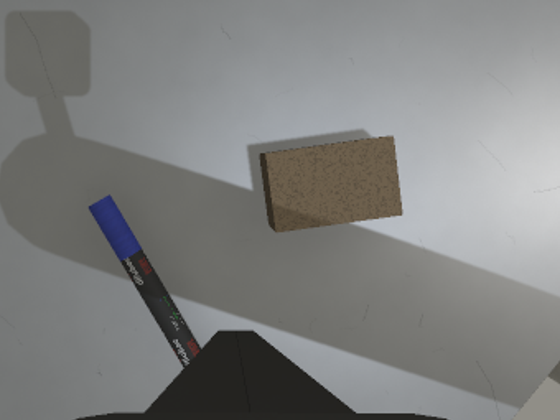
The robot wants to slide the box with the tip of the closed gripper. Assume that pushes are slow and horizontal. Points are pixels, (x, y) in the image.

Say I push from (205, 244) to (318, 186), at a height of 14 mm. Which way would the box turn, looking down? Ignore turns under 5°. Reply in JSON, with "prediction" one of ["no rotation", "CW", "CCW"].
{"prediction": "no rotation"}

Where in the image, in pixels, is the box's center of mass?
(327, 182)

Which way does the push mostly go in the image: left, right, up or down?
right
